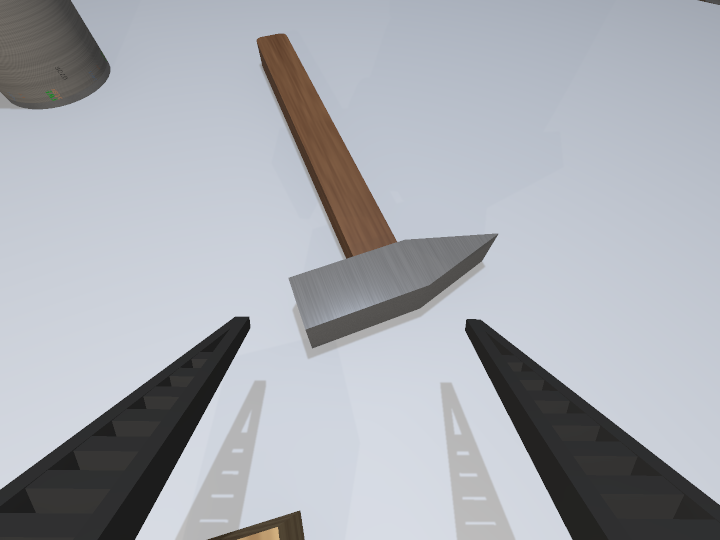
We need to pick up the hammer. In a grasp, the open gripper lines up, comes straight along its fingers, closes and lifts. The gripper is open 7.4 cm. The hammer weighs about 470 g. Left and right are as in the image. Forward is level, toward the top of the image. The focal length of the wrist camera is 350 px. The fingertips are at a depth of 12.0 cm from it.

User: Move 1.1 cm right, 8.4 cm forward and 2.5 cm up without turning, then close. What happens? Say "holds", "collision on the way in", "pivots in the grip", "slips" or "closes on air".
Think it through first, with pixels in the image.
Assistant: Open fingertips: [293, 102] and [477, 105]
Their height above the table: 7.3 cm
Way in: clear.
Between the pads: nothing. They close 6.0 cm to the side of it.
Answer: closes on air

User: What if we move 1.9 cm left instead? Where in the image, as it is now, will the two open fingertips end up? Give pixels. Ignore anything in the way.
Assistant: [195, 322] and [411, 324]

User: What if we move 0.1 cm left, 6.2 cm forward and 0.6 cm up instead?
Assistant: [266, 174] and [444, 177]

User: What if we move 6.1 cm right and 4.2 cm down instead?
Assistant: [410, 356] and [575, 358]

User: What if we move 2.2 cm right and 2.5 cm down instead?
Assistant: [321, 345] and [503, 347]
